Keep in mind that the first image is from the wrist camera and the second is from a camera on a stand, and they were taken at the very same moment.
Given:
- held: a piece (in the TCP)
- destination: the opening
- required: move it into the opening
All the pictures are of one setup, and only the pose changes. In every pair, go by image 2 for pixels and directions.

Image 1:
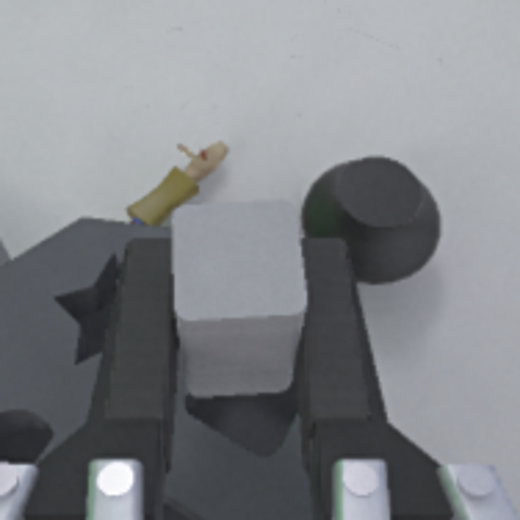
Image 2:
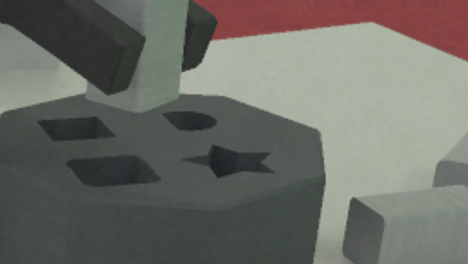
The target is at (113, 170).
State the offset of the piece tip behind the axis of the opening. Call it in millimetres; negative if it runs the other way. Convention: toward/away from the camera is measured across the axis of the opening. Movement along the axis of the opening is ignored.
0.9
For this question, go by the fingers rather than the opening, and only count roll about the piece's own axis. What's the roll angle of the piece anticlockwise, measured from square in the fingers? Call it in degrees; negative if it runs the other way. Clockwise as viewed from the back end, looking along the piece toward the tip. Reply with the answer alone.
4
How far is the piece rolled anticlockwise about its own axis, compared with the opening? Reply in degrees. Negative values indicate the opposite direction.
34
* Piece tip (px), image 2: (132, 97)
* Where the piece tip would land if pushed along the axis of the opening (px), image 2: (126, 169)

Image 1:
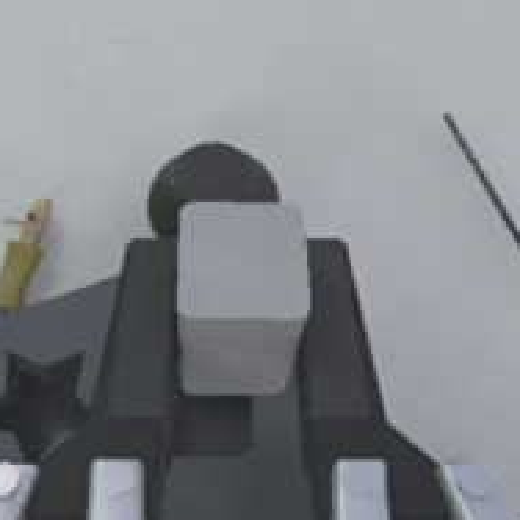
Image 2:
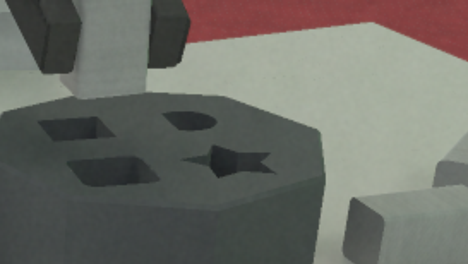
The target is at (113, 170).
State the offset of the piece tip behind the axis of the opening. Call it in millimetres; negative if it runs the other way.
-5.7
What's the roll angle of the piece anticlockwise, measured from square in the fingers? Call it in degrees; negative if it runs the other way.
1
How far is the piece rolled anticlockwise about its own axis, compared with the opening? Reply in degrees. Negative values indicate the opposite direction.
1
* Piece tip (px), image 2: (102, 85)
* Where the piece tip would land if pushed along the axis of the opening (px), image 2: (95, 176)

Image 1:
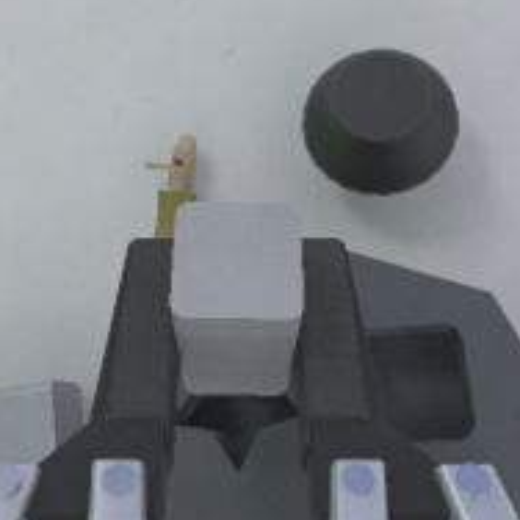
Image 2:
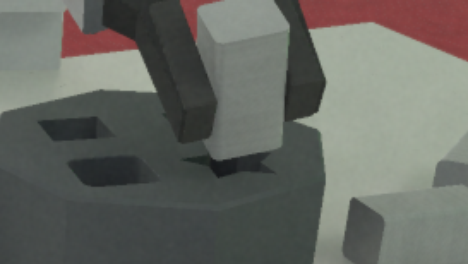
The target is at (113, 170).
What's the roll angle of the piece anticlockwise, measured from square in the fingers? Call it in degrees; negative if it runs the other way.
-1
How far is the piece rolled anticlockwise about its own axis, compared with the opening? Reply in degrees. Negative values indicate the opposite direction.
-3
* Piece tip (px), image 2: (237, 134)
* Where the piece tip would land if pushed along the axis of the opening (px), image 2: (233, 173)
